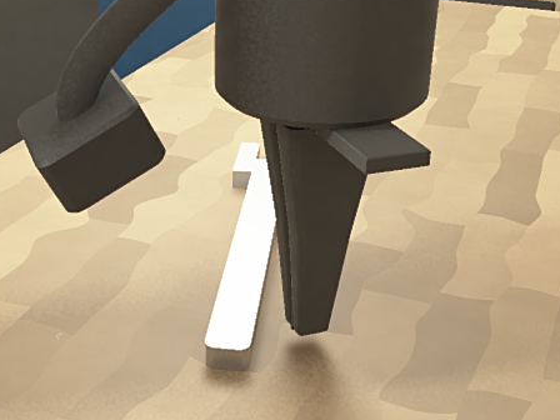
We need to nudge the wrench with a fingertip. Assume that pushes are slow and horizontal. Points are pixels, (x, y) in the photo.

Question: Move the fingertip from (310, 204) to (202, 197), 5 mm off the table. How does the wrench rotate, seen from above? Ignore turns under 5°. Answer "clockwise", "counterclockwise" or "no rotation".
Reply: counterclockwise
